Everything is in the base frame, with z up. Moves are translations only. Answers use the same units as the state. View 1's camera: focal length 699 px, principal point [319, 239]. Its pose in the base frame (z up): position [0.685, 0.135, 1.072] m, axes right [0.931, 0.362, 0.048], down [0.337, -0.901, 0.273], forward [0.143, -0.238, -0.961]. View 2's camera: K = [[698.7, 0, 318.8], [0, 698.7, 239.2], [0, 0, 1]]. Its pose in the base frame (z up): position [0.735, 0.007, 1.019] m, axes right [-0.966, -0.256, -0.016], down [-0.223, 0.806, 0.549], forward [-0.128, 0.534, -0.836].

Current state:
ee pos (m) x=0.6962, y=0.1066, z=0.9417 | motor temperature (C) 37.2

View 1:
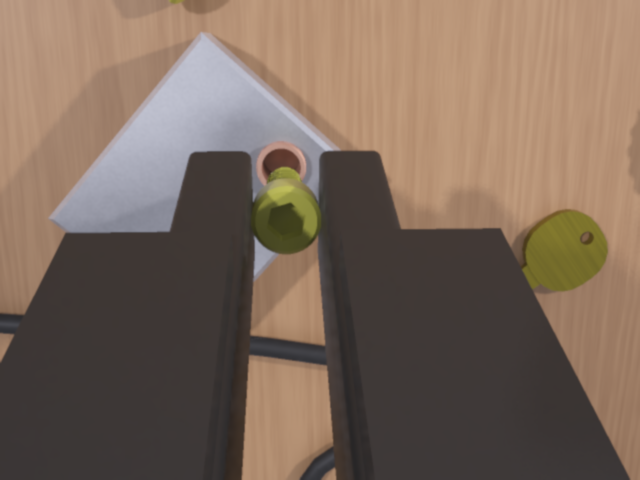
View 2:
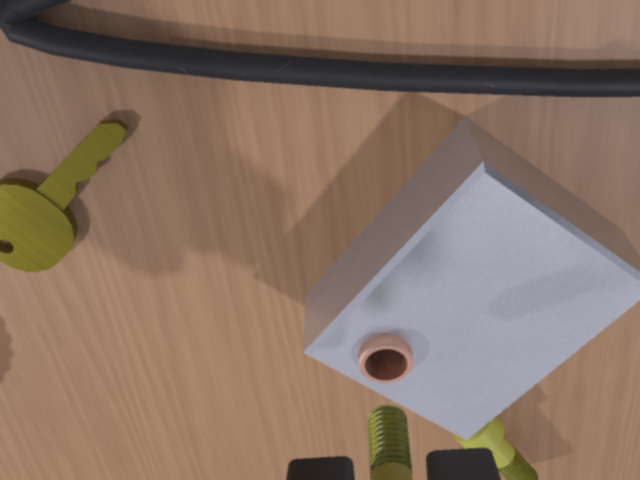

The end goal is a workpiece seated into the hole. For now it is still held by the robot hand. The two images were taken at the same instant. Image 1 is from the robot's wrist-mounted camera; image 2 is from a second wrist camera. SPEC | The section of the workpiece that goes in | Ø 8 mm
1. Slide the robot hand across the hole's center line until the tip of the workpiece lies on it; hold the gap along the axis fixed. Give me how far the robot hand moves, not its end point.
x=-0.0011, y=0.0006, z=0.0000
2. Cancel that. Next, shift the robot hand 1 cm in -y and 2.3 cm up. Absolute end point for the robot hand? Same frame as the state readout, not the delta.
x=0.6962, y=0.0966, z=0.9647
